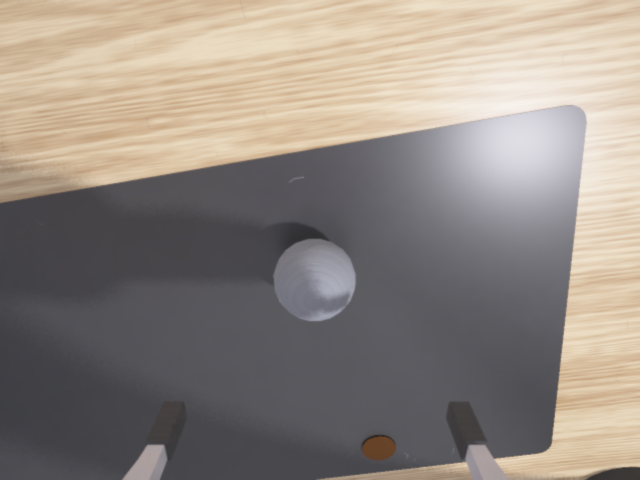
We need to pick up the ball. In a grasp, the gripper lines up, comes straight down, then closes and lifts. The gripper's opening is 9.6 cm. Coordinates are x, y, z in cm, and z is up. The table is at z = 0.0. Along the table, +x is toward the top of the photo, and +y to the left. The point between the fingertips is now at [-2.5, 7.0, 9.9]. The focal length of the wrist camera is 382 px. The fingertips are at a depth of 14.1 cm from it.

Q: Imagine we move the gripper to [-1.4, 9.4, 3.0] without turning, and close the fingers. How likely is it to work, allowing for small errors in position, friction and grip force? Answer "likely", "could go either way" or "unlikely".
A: could go either way

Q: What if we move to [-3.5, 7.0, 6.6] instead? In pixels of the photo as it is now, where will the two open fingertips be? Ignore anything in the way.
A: [212, 366] and [421, 367]

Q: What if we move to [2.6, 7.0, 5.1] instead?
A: [205, 232] and [427, 233]

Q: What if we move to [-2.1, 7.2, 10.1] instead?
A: [176, 407] and [442, 407]

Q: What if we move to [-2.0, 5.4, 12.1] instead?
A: [211, 454] and [519, 454]
